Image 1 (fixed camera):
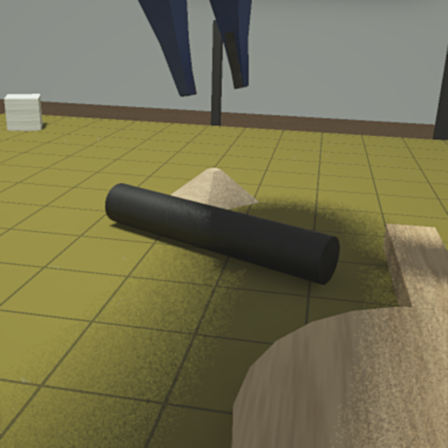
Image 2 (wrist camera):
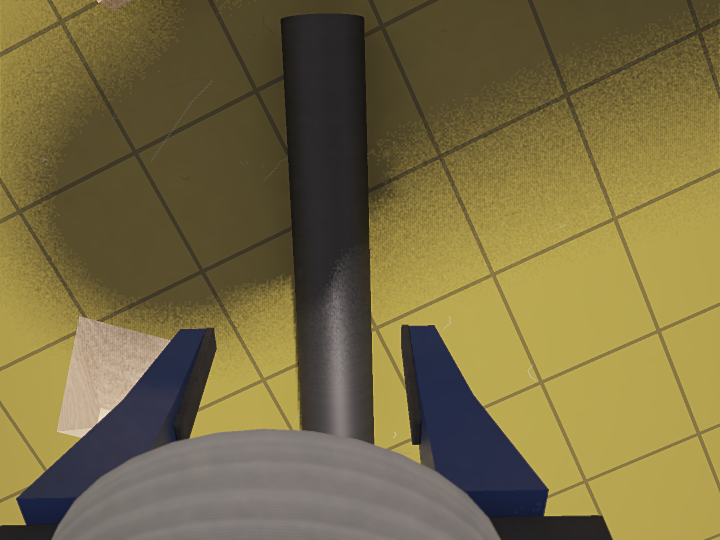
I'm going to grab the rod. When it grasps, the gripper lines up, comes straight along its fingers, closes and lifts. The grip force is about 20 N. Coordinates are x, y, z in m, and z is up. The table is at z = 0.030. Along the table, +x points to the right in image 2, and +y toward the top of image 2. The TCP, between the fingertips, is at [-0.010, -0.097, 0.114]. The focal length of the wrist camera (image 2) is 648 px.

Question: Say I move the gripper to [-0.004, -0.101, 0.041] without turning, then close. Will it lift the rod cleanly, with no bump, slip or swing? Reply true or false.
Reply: true

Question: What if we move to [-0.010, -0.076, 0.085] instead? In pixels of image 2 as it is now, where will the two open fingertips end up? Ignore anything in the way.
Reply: [236, 213] and [393, 211]

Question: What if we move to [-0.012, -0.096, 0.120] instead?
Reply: [195, 343] and [389, 340]

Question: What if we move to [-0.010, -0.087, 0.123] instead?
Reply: [203, 303] and [405, 300]

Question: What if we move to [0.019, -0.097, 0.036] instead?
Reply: [353, 252] and [471, 251]
